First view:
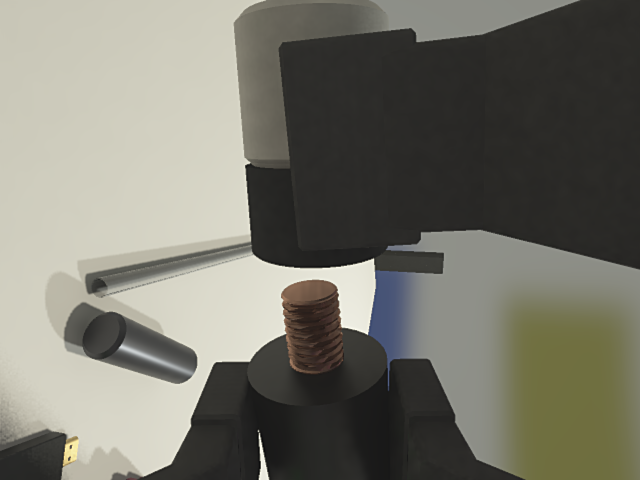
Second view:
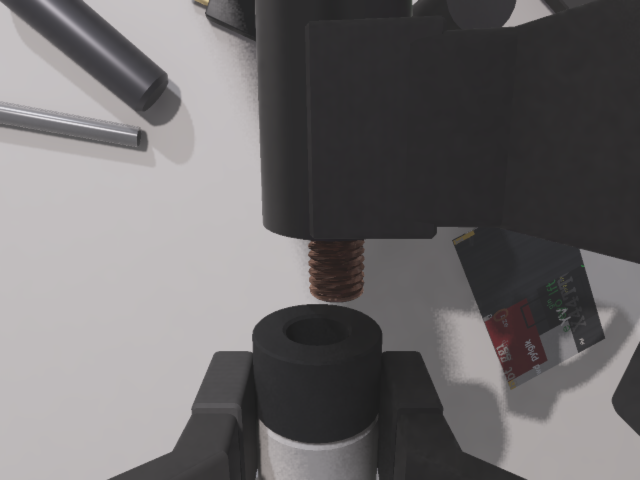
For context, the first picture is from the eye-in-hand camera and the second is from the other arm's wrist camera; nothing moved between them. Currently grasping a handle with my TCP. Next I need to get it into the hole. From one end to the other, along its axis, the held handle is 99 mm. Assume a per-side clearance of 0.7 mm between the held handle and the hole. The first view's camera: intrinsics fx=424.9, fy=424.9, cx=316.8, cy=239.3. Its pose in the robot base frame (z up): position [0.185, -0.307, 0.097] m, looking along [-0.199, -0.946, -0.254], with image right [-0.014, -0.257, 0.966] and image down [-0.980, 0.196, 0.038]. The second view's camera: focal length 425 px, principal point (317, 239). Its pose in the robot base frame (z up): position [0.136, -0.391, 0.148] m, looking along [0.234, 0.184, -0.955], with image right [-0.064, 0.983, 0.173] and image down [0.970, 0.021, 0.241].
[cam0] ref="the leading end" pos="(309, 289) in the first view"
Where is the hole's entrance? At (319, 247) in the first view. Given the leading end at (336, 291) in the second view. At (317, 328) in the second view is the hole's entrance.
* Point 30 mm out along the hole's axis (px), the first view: (325, 398)
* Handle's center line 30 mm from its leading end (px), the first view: (325, 436)
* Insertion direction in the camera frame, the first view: [-0.04, -0.96, -0.26]
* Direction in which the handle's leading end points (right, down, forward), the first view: [-0.10, -0.96, -0.28]
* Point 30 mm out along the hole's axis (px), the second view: (317, 158)
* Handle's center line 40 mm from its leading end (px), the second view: (333, 48)
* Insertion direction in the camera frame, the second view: [0.00, 0.97, 0.25]
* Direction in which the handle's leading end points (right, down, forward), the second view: [0.03, 0.95, 0.31]
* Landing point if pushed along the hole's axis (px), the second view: (336, 324)
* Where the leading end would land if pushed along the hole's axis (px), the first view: (307, 253)
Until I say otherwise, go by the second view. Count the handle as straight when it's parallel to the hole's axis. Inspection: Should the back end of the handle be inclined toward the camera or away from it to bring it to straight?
The back end should be inclined 3° away from the camera.
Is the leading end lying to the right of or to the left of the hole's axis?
Right
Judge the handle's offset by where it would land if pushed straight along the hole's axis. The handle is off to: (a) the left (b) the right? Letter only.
b
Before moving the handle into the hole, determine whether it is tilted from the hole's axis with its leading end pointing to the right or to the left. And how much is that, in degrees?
Right, 1 degree
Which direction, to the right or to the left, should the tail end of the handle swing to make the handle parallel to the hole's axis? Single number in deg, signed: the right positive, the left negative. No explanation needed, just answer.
1
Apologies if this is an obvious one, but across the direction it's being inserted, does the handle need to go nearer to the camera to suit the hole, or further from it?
nearer
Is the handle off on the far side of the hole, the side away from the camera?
Yes
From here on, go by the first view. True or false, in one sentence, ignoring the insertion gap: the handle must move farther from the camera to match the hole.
True, it must move farther from the camera.
